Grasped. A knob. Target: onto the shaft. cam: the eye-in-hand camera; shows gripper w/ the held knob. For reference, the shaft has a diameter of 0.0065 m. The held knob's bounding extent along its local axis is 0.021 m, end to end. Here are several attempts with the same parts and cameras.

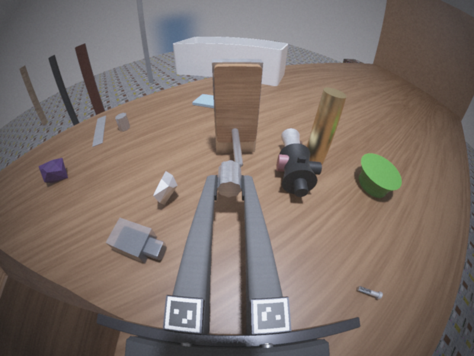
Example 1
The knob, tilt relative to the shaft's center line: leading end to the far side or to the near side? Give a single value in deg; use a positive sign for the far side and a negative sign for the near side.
0

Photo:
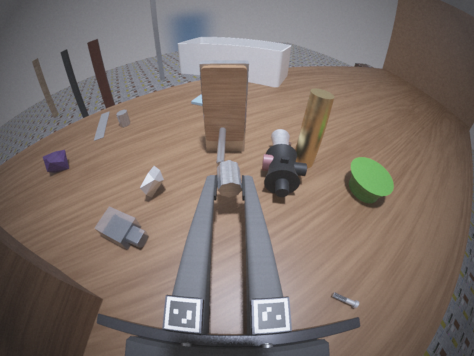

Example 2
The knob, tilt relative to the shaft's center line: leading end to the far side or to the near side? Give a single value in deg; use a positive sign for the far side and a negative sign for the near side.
-2

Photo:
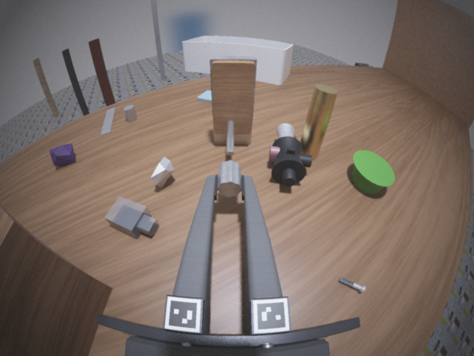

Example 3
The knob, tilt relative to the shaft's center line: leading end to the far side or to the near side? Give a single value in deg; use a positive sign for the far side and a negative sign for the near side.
0

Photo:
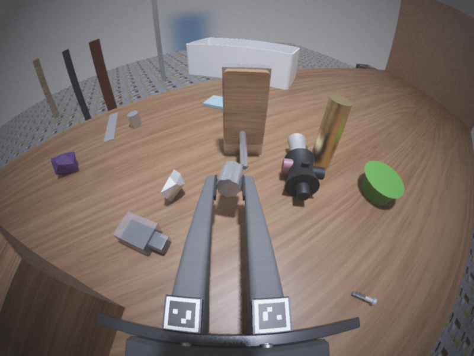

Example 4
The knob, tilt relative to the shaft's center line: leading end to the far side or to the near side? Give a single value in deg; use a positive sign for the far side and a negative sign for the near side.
7

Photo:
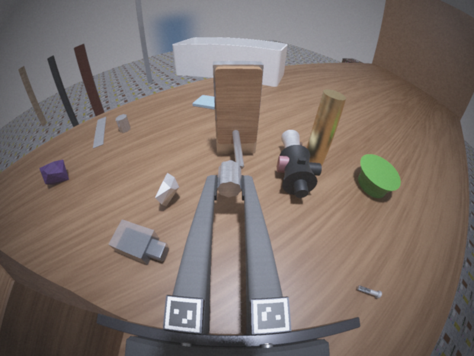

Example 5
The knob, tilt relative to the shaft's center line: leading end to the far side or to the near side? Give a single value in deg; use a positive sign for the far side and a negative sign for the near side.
0

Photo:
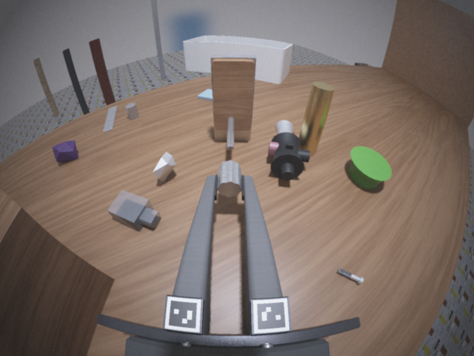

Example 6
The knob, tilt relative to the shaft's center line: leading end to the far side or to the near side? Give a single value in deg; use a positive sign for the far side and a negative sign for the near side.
0

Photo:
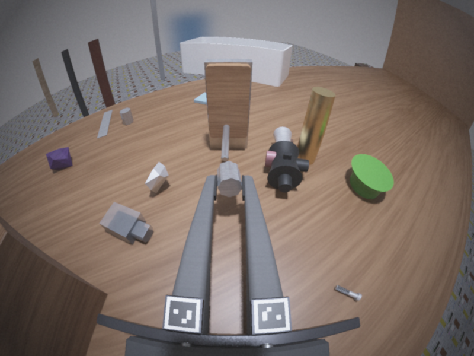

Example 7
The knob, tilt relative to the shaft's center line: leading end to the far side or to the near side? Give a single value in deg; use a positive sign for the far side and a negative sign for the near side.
10

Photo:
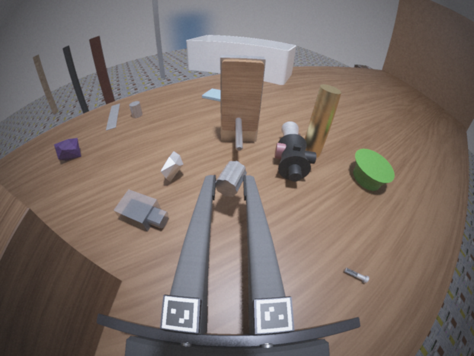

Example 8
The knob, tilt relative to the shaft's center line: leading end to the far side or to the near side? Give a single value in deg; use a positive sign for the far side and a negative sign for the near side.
4
